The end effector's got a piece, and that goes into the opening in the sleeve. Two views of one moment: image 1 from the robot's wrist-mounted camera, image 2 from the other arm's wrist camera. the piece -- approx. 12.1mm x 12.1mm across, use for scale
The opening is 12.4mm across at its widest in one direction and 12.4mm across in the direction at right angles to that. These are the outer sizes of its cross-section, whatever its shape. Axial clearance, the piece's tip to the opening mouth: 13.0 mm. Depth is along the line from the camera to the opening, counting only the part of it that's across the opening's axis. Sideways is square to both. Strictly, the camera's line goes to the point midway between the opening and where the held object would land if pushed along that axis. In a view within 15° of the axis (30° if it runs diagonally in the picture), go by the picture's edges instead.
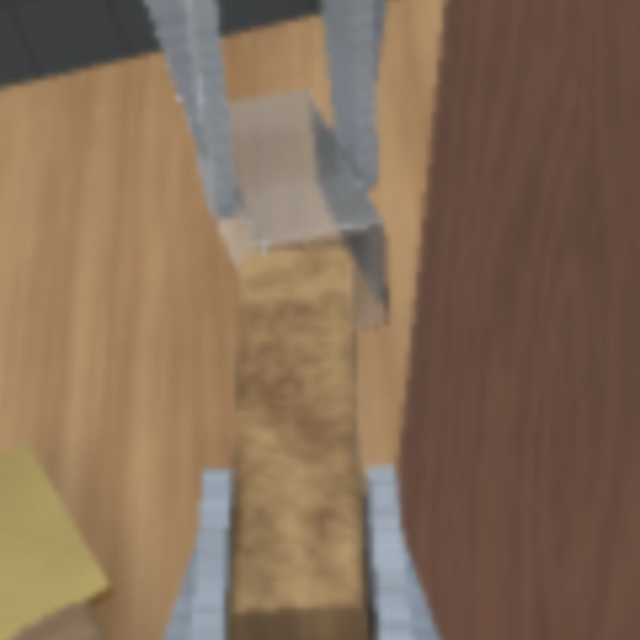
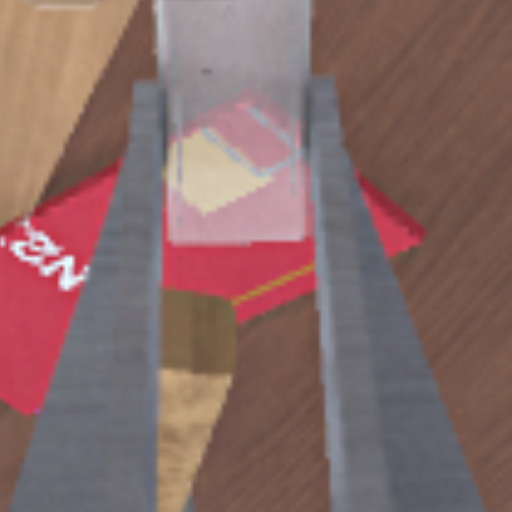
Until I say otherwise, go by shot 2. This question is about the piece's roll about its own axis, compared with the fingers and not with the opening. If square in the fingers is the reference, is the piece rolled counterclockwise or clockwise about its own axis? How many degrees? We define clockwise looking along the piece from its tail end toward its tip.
counterclockwise, 5°
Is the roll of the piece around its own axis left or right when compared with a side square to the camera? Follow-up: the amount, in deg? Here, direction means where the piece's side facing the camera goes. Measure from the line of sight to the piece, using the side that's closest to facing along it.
right, 13°
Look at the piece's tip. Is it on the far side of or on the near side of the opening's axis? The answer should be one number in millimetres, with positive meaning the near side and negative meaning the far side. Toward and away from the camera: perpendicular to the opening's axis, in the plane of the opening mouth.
8.0
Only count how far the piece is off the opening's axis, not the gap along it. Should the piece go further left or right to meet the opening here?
right
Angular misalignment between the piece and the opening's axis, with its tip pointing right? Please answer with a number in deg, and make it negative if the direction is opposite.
14
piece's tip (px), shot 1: [298, 297]
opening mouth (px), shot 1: [327, 286]
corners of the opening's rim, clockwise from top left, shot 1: [272, 251], [374, 230], [379, 319], [281, 339]
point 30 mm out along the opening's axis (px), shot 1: [401, 433]
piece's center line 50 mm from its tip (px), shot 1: [300, 612]
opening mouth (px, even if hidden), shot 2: [236, 196]
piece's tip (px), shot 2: [183, 330]
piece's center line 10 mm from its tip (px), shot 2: [165, 385]
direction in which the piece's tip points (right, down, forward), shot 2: [0.25, -0.72, -0.64]
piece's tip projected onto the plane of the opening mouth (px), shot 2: [179, 250]
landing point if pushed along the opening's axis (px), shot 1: [269, 237]
